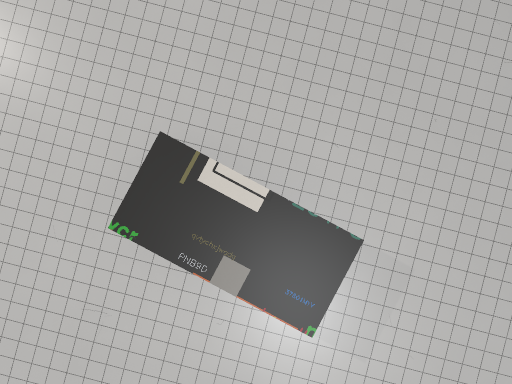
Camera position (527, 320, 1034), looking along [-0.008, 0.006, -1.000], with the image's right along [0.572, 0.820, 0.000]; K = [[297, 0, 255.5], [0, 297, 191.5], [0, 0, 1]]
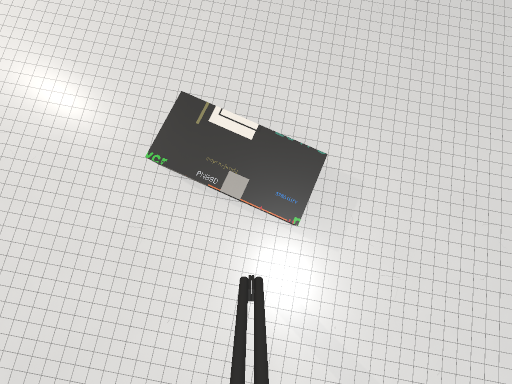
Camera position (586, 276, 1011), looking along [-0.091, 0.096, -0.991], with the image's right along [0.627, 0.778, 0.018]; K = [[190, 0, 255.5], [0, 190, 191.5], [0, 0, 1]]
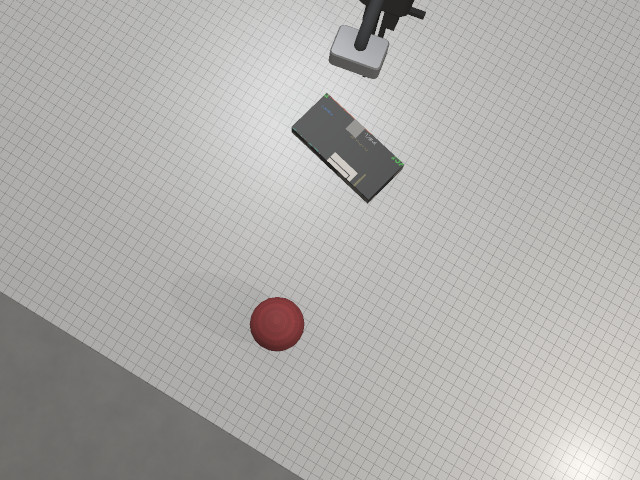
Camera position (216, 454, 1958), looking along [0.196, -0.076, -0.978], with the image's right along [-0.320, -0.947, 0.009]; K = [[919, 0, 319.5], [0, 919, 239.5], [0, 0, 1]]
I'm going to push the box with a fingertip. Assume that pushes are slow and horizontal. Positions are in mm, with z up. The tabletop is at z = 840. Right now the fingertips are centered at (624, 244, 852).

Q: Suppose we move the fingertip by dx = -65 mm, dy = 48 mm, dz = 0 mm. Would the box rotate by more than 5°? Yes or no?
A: Yes
